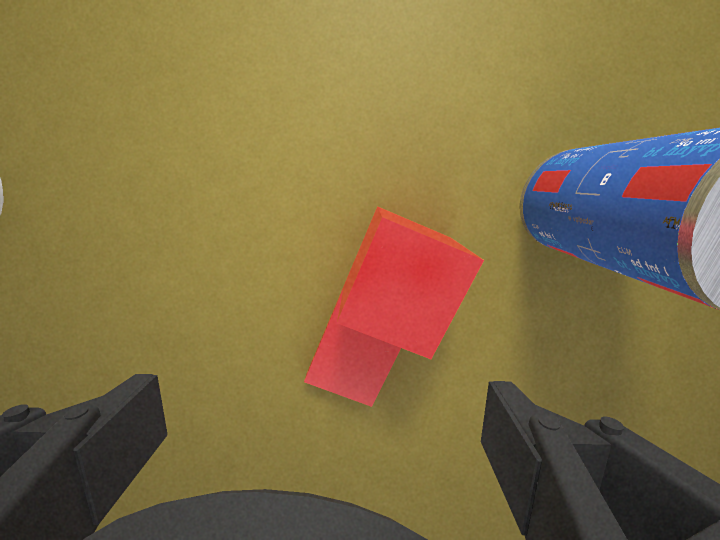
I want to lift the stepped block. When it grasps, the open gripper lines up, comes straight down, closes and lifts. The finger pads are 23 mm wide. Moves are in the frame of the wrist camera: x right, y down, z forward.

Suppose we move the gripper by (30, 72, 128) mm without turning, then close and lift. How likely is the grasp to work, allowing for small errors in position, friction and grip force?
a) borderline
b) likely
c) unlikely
c

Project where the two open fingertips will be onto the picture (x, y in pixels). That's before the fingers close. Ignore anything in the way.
(313, 432) and (457, 435)

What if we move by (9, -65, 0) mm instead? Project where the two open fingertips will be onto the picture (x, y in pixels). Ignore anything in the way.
(192, 202) and (513, 207)

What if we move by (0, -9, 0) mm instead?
(163, 377) and (484, 383)

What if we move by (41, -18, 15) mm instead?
(300, 339) and (581, 345)
